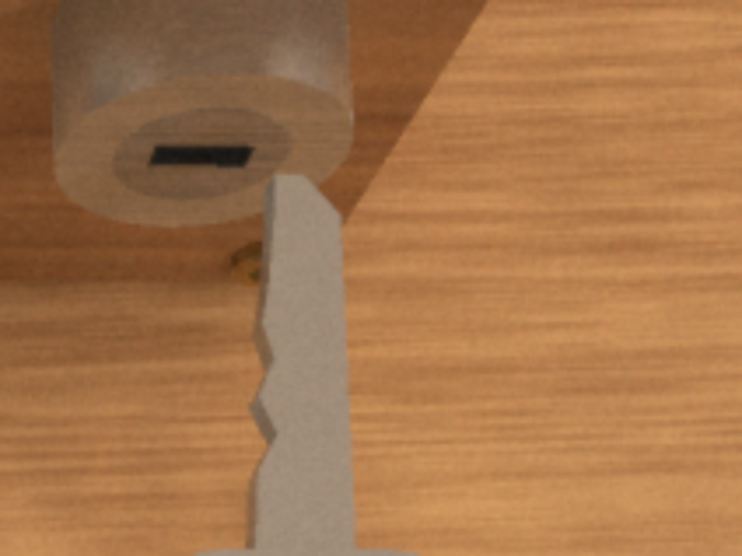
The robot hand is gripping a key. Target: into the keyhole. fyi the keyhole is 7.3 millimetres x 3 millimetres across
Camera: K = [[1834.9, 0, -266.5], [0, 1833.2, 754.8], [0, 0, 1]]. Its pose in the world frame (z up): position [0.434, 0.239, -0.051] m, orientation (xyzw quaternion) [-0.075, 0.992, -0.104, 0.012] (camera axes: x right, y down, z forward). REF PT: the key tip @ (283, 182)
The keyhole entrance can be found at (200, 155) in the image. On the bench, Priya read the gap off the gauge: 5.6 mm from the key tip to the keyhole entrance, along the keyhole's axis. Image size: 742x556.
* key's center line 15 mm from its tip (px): (292, 388)
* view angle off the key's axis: 65°
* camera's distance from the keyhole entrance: 14.7 cm
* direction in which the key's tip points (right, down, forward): [0.00, -0.99, 0.15]
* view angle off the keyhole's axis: 61°
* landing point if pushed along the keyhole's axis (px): (279, 110)
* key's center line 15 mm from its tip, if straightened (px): (294, 383)

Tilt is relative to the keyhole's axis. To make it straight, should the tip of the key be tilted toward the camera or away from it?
The tip should be tilted 4° away from the camera.

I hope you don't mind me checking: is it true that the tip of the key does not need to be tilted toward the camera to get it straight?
Yes

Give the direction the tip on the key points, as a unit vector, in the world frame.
[0.15, -0.99, 0.06]

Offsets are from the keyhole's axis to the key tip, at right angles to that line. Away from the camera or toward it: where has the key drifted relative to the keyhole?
Toward it

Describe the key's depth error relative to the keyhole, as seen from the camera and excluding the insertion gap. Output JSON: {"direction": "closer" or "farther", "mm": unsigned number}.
{"direction": "closer", "mm": 4.8}

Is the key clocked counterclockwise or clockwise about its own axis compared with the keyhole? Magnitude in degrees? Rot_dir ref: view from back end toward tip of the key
1° clockwise

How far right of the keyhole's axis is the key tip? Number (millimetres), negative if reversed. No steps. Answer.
5.6

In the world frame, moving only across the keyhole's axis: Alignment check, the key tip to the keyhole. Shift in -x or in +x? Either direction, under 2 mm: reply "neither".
+x

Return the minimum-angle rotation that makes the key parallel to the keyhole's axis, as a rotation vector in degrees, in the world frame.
[4, 1, -1]
